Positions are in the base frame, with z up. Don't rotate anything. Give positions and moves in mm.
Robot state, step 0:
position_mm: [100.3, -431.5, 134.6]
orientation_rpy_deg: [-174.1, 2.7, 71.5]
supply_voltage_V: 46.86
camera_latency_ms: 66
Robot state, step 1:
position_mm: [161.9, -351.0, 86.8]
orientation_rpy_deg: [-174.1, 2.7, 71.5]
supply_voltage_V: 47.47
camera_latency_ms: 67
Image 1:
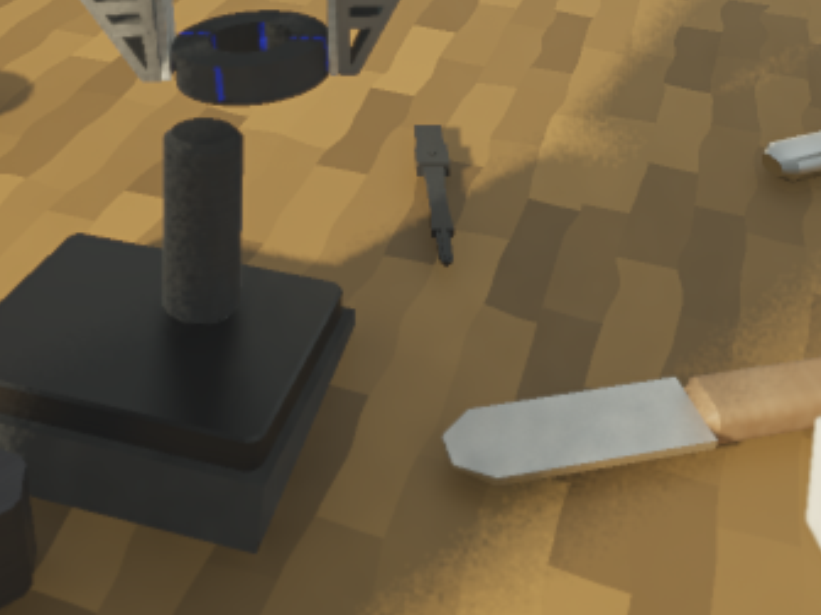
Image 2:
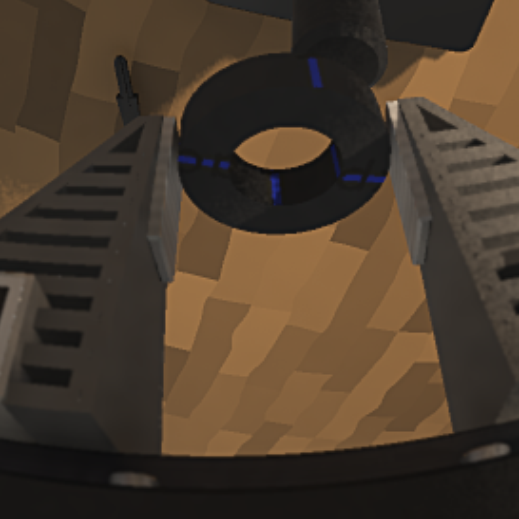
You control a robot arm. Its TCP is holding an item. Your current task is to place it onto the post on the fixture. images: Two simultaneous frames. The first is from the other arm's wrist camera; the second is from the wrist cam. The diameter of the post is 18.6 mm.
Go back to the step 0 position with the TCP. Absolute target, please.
[100.3, -431.5, 134.6]
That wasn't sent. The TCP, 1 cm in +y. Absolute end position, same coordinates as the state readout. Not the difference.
[161.9, -341.0, 86.8]
